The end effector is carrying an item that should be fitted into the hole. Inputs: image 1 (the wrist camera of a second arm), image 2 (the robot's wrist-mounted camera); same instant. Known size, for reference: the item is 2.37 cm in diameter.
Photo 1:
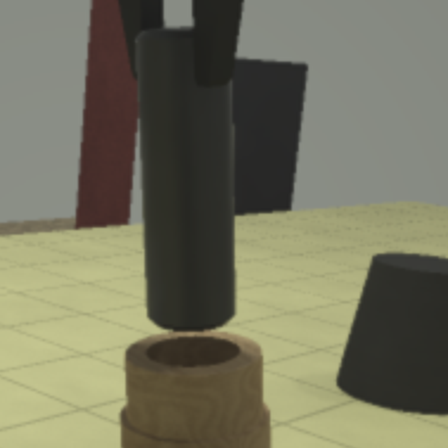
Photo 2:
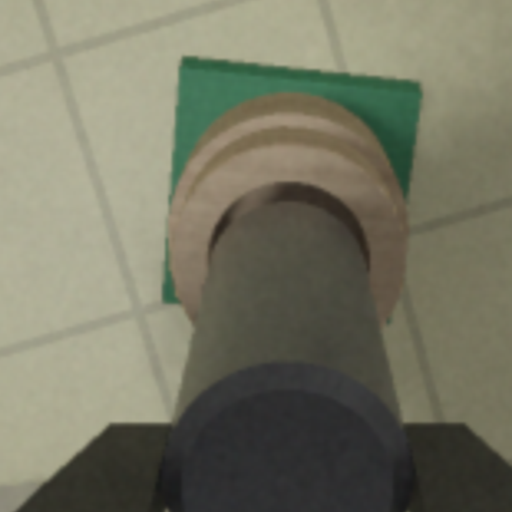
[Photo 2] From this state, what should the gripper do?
It's lined up and straight, so guide it straight in.
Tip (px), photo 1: (191, 320)
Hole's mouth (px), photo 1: (192, 350)
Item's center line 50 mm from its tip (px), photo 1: (185, 133)
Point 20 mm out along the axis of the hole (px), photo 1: (190, 279)
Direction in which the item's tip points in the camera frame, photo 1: [0.05, 0.96, 0.27]
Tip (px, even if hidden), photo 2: (287, 276)
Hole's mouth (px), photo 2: (288, 262)
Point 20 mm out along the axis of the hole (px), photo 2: (288, 297)
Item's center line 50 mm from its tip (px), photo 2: (287, 392)
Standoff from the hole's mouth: 8.4 mm
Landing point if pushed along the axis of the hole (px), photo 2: (287, 262)
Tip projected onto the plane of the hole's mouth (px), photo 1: (192, 350)
